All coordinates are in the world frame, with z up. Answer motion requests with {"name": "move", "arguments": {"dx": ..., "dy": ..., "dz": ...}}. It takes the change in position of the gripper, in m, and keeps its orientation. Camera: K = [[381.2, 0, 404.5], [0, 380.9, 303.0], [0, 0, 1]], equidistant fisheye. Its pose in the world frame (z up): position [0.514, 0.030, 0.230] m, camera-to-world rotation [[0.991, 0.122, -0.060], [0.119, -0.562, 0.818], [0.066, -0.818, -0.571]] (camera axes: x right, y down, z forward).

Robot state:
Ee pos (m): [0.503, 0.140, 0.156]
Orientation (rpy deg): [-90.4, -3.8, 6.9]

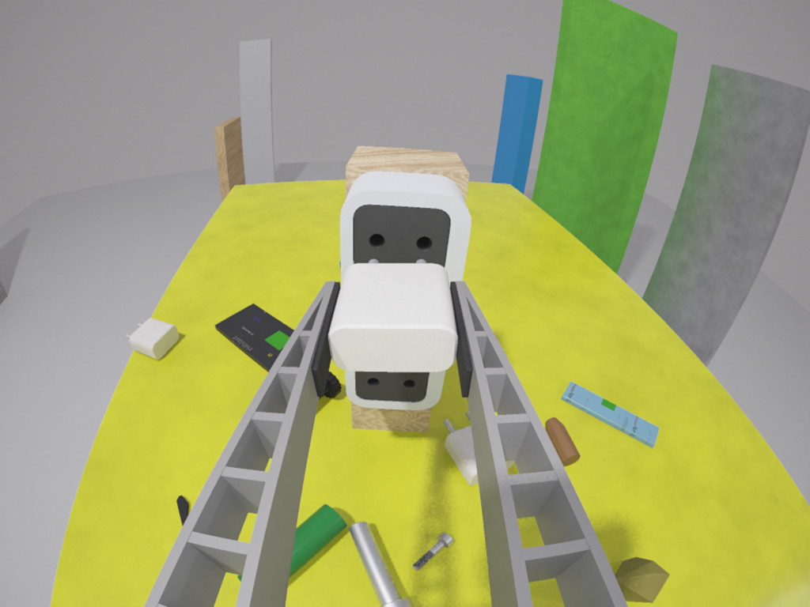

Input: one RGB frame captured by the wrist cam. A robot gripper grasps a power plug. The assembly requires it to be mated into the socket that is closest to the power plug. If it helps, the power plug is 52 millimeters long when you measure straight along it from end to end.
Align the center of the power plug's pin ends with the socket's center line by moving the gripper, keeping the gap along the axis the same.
{"name": "move", "arguments": {"dx": 0.001, "dy": 0.000, "dz": 0.008}}
